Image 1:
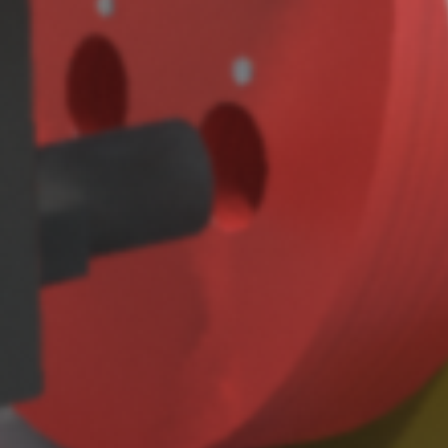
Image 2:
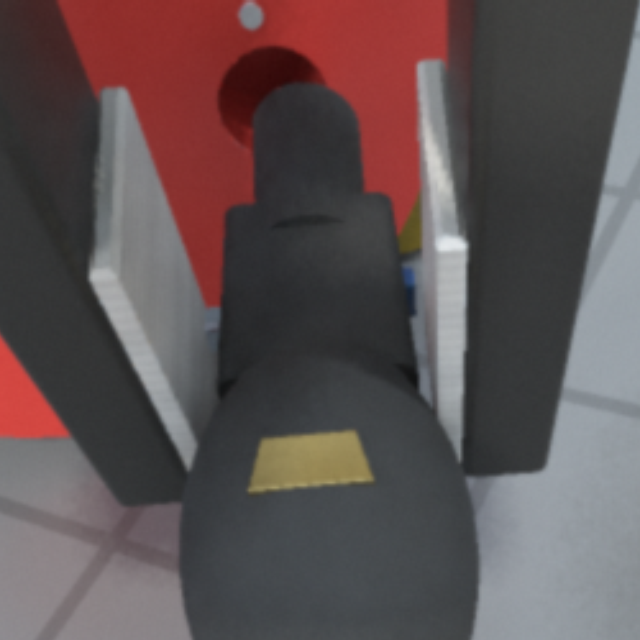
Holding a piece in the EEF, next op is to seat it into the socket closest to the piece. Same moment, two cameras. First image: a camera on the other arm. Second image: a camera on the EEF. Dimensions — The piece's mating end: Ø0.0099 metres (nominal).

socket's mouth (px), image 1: (228, 166)
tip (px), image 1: (190, 175)
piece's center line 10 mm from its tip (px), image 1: (78, 199)
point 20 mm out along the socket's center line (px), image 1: (28, 183)
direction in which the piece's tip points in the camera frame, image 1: [0.95, -0.24, 0.21]
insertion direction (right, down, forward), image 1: [0.88, -0.16, 0.45]
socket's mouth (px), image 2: (273, 104)
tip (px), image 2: (306, 127)
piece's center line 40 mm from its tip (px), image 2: (328, 514)
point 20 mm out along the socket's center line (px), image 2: (311, 230)
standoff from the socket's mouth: 5.6 mm
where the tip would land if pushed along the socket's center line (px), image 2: (295, 94)
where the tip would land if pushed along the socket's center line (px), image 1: (244, 171)
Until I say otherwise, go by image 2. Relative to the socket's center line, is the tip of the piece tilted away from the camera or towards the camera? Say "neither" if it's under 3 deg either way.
towards
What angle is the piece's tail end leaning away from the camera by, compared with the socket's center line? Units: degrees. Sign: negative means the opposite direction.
10.6
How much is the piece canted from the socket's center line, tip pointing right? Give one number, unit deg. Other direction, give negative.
10.8
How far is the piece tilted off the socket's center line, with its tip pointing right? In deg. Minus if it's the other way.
10.8
